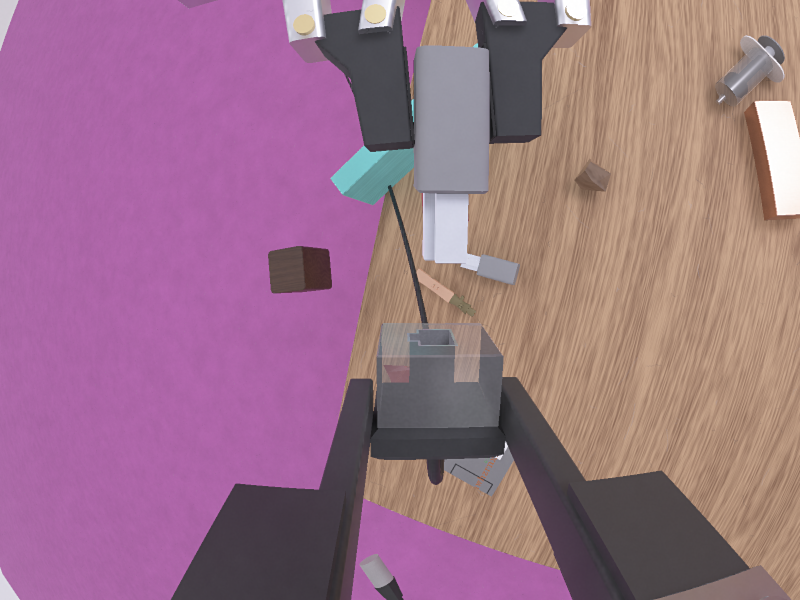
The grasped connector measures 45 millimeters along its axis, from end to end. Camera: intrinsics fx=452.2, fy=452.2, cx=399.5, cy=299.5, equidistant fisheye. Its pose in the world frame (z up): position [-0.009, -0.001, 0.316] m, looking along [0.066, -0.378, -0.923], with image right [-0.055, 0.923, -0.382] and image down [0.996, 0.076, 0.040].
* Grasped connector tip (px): (447, 258)
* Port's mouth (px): (435, 337)
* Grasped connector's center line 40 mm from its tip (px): (449, 77)
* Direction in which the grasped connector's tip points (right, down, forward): [0.00, 0.95, 0.30]
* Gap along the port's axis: 17.4 mm
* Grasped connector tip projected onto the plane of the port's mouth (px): (446, 333)
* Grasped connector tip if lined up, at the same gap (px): (437, 259)
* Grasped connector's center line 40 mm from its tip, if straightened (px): (448, 82)
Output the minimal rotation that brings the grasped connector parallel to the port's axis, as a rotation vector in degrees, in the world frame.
[0, -6, 2]
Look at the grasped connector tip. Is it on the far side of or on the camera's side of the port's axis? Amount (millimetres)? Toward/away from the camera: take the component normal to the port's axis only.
Far side, 3.3 mm
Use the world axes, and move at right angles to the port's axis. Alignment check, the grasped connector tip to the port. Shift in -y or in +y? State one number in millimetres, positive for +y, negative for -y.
-1.3
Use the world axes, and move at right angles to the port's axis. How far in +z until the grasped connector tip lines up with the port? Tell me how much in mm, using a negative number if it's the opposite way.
3.8
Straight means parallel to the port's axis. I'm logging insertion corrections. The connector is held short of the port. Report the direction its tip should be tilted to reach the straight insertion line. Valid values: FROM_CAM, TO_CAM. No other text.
TO_CAM
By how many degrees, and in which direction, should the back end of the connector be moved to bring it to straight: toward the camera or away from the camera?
6°, away from the camera
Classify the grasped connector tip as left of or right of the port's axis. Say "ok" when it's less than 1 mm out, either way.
Right
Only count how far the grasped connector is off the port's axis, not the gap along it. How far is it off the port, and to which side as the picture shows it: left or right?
2.4 mm to the right
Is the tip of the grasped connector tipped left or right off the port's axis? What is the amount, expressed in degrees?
0°
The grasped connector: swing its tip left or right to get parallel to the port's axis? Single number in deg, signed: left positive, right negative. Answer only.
0
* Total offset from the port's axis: 4.1 mm
